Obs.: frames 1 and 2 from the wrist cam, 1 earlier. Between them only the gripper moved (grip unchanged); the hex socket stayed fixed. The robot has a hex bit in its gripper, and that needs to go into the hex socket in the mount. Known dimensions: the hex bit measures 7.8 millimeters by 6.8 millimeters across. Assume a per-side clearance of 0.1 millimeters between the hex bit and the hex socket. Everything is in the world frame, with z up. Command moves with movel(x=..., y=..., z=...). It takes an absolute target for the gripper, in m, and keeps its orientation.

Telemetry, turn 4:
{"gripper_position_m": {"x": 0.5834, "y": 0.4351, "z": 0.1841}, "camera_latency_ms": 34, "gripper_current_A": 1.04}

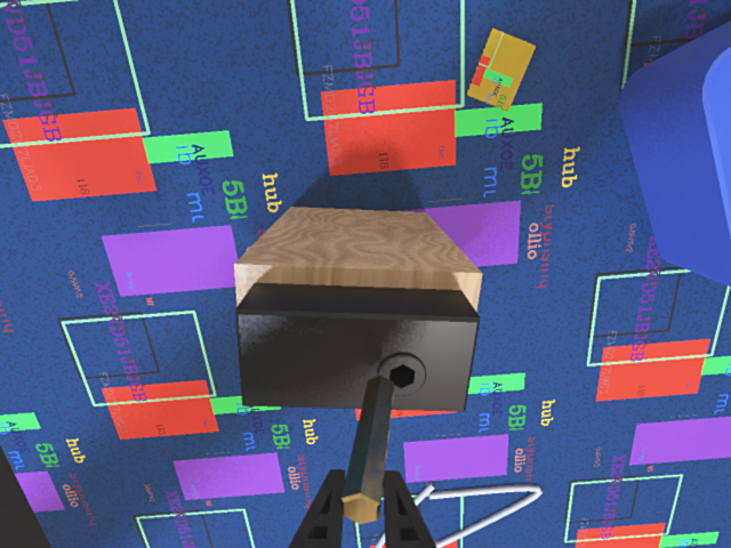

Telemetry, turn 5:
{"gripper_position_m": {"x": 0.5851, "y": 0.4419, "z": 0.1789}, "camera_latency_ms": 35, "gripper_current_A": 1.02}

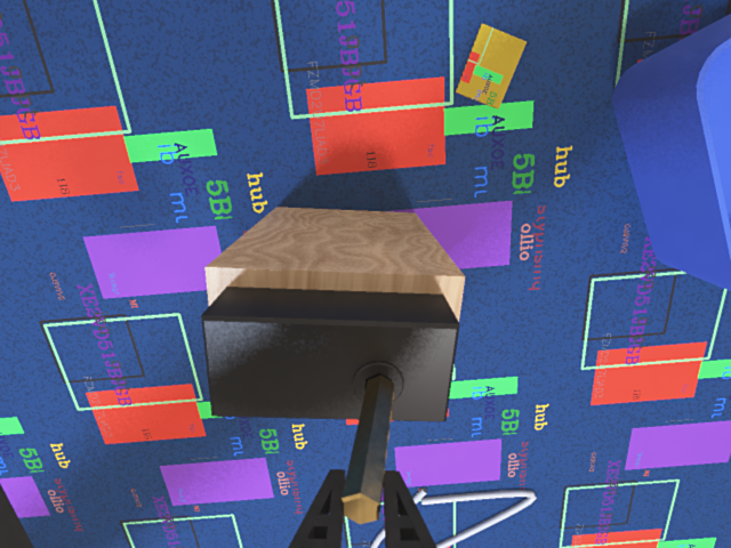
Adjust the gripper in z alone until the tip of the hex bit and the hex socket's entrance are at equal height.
movel(x=0.5851, y=0.4419, z=0.1759)
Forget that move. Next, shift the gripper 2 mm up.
movel(x=0.5851, y=0.4419, z=0.1809)
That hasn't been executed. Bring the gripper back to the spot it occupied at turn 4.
movel(x=0.5834, y=0.4351, z=0.1841)
